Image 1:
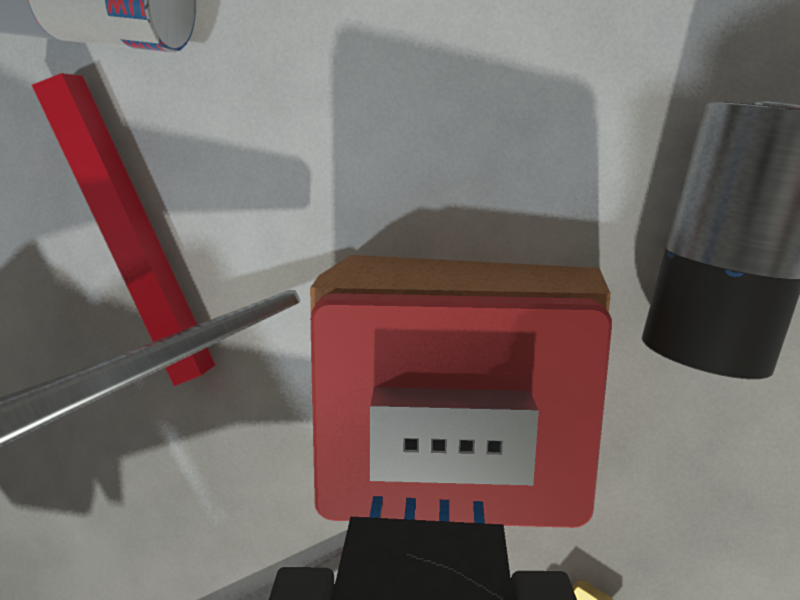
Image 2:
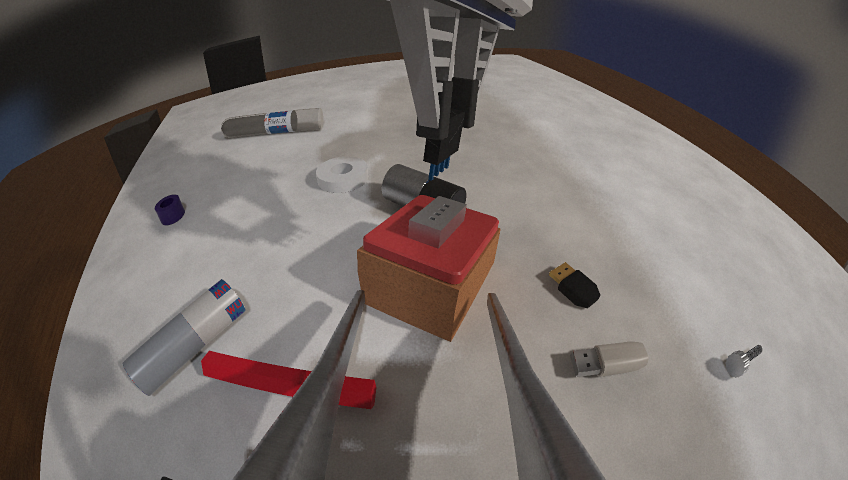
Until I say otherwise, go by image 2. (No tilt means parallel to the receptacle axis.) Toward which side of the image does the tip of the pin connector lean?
Left
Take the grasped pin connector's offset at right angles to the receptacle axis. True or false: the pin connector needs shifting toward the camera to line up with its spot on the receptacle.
False
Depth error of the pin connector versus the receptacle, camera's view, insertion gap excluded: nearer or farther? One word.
nearer
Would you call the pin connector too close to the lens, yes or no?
Yes
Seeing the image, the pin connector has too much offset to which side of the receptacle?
The left
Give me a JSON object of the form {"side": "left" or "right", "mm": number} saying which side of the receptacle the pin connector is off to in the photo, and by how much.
{"side": "left", "mm": 3}
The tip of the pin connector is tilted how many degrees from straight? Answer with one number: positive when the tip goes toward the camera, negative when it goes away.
-3°
